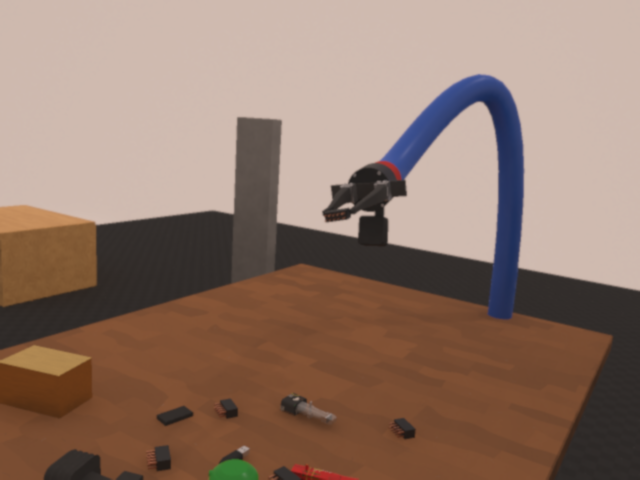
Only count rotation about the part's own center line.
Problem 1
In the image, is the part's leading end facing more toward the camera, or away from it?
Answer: Toward
